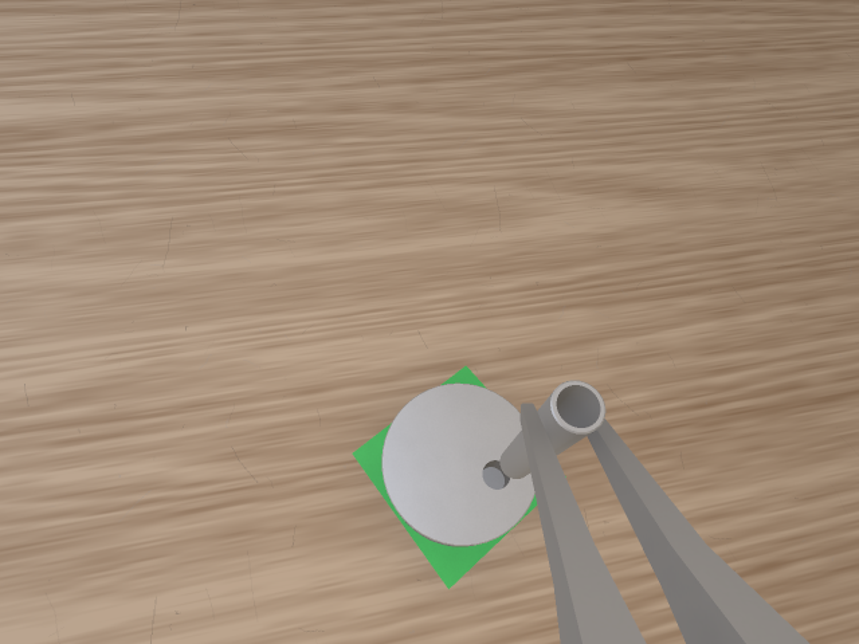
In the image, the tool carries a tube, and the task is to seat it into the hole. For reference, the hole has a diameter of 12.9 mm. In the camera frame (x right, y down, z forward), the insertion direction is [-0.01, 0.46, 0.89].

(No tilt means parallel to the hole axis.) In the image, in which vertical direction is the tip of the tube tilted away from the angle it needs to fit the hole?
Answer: Up
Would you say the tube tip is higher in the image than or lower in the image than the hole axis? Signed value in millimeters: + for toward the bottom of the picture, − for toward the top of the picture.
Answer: 0
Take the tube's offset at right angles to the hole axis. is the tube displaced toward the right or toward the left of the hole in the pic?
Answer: toward the right
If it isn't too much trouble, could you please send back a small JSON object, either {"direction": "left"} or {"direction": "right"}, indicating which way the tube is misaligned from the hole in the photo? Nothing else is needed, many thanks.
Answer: {"direction": "right"}
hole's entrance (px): (496, 474)
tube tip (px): (515, 463)
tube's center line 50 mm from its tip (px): (541, 439)
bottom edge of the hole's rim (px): (497, 489)
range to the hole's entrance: 22.1 cm
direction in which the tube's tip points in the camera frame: [0.00, 0.43, 0.90]
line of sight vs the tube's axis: 12 degrees
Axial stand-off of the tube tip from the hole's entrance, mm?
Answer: Can't tell exactly when looking along the axis: roughly 16 to 39 mm. A side view would settle it.
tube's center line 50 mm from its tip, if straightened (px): (543, 433)
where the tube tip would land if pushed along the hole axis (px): (505, 473)
